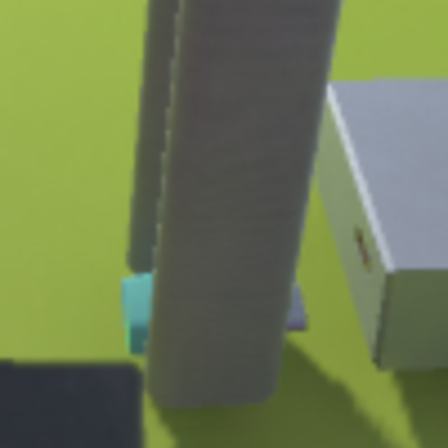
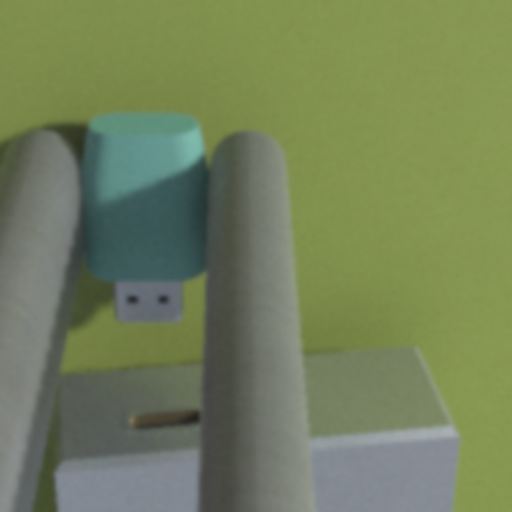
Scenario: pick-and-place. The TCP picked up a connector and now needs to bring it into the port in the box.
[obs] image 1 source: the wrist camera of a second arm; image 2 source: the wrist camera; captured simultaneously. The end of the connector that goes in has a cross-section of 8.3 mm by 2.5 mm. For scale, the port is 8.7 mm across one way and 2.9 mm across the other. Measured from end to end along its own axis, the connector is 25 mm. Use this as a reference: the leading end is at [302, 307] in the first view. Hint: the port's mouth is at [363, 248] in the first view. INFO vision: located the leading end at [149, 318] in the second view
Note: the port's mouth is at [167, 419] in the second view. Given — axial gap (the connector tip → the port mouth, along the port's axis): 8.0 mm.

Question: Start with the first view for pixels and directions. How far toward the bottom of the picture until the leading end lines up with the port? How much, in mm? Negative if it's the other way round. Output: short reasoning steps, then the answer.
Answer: Leading end at [302, 307], port at [363, 248]
Gap along the axis ≈ 8.0 mm
Pushed straight in, it lands at [357, 305]
Its miss has a component of 56.5 px toward the bottom of the picture
Scale that way ≈ 7.06 px/mm
Offset = 56.5 / 7.06 = 8.0 mm
=> -8.0
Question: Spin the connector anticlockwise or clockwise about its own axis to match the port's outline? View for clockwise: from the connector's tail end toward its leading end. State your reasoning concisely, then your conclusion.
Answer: Across its leading end, its midline runs from [298, 286] to [307, 329]
Matched to the port, that would run from [297, 289] to [307, 326]
So it's rolled about 8° clockwise
=> anticlockwise
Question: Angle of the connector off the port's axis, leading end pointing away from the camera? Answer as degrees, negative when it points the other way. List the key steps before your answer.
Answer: If it were straight, the connector would be seen about 79° from end-on
It's seen about 80° from end-on
Its tail end leans 80 - 79 = 1° further from the camera, so its leading end points nearer to the camera
=> -1
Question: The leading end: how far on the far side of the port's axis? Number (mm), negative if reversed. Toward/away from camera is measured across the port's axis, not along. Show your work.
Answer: The first view: leading end at [302, 307], port at [363, 248]
The second view: leading end at [149, 318], port at [167, 419]
Let g be the gap along the axis, d the offset away from the first view's camera, and s the offset downward in the first view
s ≈ 8.0 mm
In the first view it looks 8.9 mm out along the axis: 0.97 g + 0.23 d = 8.9
In the second view it looks -1.8 mm across the axis (right is positive): 0.72 d - 0.69 s = -1.8
Solving: g = 8.0 mm, d = 5.2 mm
=> 5.2
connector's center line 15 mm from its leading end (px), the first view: [198, 312]
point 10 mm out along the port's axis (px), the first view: [293, 251]
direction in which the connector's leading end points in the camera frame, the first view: [0.99, -0.04, 0.17]
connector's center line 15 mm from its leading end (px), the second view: [146, 206]
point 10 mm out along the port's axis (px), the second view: [165, 348]
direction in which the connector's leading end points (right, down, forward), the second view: [-0.01, 0.90, 0.44]
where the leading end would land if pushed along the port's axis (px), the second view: [151, 372]
